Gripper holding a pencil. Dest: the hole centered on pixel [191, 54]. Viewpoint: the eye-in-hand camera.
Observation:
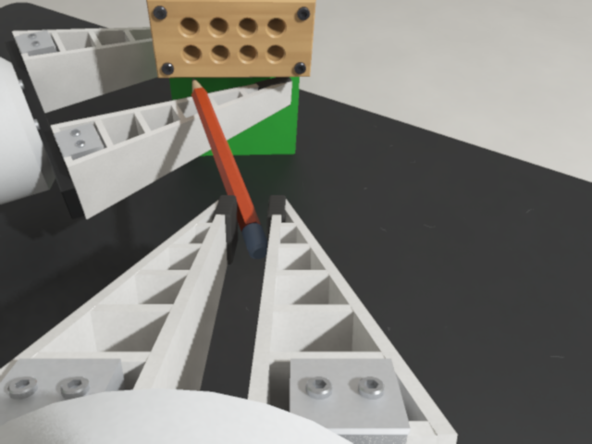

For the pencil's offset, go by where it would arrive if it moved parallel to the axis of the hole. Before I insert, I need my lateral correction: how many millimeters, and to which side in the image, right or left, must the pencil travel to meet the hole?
2 mm, left

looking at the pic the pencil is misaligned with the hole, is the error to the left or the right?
to the right

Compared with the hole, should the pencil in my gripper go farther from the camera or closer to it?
It should go closer to the camera.

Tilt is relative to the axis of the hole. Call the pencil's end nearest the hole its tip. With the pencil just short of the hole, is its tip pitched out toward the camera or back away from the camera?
Back away from the camera

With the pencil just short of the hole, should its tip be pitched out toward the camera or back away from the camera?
Out toward the camera

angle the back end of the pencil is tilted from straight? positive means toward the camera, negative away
+4°

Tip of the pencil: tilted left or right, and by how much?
Left by 13°

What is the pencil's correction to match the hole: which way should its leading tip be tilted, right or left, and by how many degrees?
Right, 13 degrees

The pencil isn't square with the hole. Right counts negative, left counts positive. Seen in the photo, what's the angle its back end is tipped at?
-13°
